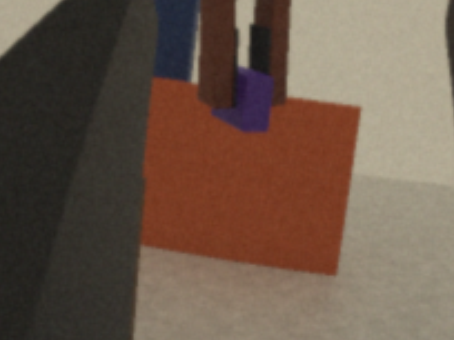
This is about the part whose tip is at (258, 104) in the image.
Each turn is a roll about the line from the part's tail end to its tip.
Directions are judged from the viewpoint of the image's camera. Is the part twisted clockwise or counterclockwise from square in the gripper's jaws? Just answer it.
Clockwise
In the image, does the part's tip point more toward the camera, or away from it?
Toward
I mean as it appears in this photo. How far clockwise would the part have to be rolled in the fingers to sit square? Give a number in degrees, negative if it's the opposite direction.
-5
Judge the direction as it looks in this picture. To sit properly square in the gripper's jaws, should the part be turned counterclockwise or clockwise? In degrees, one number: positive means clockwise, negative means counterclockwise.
-5
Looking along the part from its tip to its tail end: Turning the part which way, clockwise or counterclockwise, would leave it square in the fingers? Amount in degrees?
5° counterclockwise
